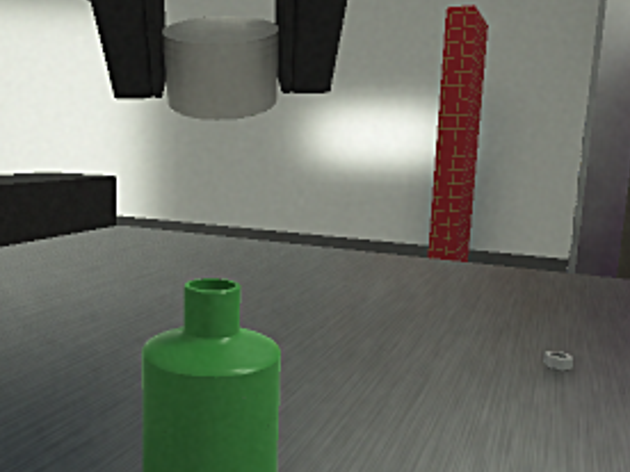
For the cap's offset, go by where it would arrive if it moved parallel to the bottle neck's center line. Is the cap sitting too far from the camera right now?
No
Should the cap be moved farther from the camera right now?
Yes
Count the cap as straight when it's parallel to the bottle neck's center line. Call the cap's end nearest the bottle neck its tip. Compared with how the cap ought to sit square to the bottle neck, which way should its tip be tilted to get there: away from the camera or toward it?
Toward it
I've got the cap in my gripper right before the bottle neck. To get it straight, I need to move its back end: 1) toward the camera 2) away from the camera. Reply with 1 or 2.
2
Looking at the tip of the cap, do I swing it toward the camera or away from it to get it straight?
Toward
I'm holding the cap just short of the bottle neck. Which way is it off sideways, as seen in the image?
Right.
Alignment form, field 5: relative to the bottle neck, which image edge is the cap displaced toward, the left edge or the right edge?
Right edge
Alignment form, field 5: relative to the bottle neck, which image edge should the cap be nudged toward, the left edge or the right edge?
Left edge
